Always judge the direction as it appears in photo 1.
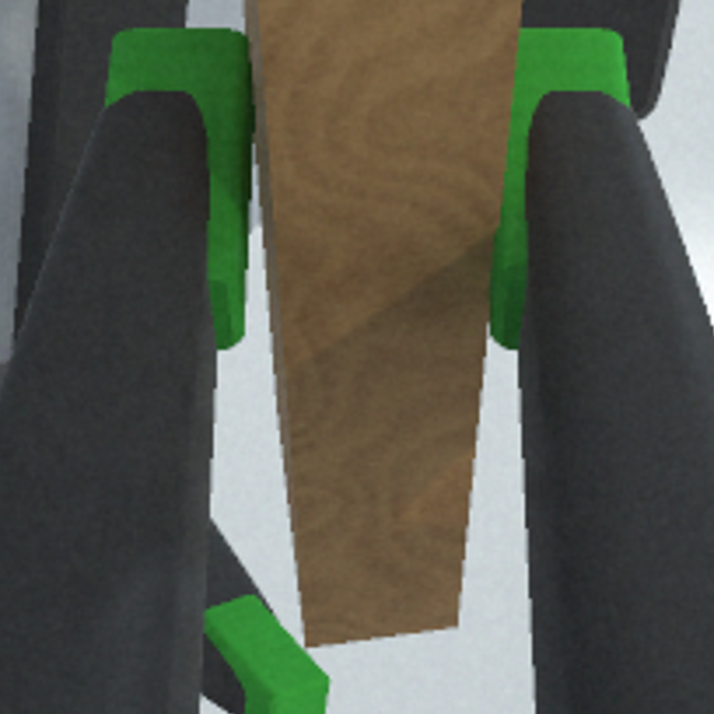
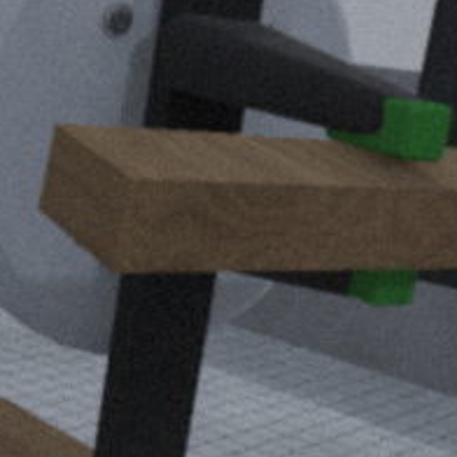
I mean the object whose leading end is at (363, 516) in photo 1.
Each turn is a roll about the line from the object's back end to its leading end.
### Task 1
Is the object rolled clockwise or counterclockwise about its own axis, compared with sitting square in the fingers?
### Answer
counterclockwise
